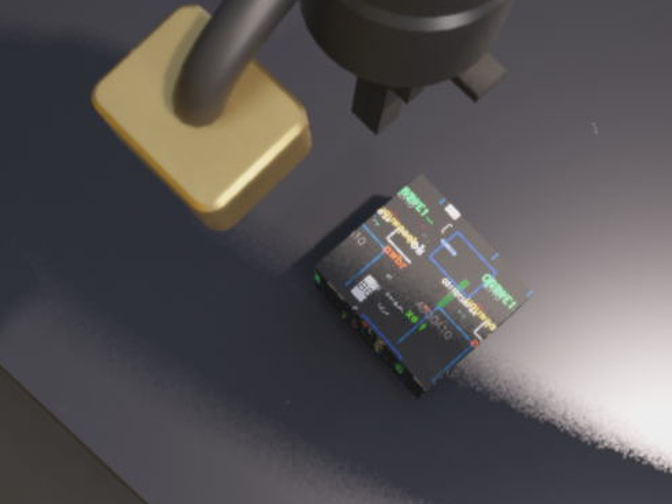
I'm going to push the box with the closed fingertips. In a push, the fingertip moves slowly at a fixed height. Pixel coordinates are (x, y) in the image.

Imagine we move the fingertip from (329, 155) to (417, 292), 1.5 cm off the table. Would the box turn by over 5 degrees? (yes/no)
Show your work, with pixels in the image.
In the image, it goes mostly down.
The center of mass is at (419, 289). Projected to the push's height, it's at (418, 293).
The push's line passes through the center of mass.
Pushing down, through the center of mass, slides it with almost no turn.
Answer: no
